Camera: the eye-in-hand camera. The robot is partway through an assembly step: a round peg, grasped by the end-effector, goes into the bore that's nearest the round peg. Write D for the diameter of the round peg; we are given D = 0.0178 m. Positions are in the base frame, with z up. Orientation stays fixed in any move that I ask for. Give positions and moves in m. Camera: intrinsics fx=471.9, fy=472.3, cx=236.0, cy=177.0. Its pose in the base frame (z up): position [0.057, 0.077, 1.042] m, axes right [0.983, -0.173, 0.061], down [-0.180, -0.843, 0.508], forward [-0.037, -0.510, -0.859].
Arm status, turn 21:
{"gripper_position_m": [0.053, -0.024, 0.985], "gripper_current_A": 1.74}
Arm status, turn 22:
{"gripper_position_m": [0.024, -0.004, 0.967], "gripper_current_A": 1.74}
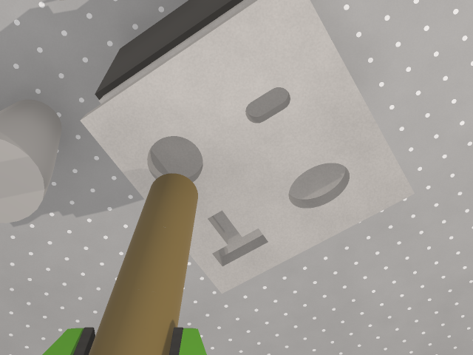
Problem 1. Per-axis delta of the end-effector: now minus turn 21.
[-0.029, 0.020, -0.018]
